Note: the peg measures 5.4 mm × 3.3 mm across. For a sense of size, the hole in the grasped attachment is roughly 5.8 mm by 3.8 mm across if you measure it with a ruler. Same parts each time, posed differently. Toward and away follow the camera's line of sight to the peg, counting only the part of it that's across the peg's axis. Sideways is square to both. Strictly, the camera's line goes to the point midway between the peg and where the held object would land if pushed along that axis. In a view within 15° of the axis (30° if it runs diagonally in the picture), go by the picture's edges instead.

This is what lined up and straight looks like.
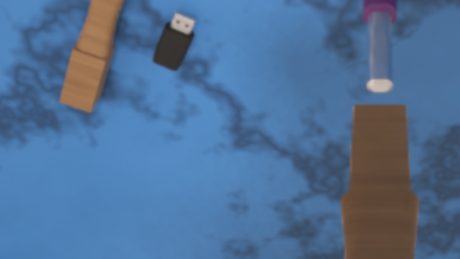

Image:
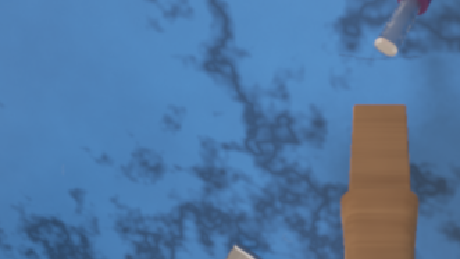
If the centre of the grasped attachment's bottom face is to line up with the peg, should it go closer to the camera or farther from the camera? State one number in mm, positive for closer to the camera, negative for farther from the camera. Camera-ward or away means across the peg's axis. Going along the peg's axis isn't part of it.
+4

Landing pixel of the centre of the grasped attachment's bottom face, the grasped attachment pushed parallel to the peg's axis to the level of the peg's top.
(401, 76)

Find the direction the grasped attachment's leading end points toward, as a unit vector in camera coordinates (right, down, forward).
[-0.01, -0.57, 0.82]

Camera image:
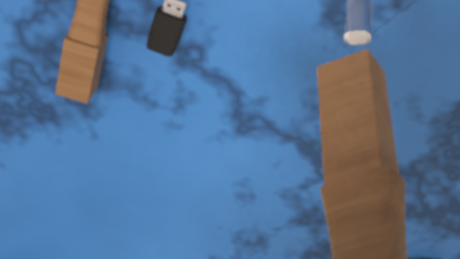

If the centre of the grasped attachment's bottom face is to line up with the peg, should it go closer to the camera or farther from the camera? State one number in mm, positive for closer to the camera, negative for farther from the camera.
-1

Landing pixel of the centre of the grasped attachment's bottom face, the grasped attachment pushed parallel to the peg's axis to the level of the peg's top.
(353, 35)

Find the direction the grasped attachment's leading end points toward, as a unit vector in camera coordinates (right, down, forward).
[-0.11, -0.80, 0.60]

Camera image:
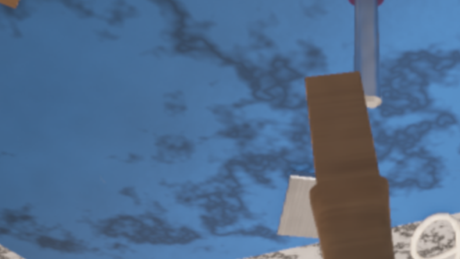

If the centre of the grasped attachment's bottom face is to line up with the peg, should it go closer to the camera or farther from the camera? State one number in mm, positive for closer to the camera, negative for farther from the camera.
-6

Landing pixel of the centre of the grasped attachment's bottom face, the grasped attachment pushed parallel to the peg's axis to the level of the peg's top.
(333, 82)

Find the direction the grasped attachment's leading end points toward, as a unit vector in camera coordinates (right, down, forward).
[-0.16, -0.72, 0.68]

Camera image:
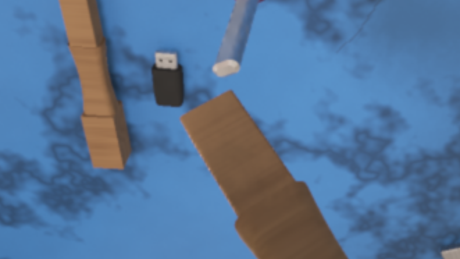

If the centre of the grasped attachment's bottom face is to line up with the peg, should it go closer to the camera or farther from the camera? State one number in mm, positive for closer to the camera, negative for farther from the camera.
+2

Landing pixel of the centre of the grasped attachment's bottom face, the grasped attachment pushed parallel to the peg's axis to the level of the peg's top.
(223, 77)

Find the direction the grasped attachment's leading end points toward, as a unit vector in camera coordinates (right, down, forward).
[-0.56, -0.61, 0.57]
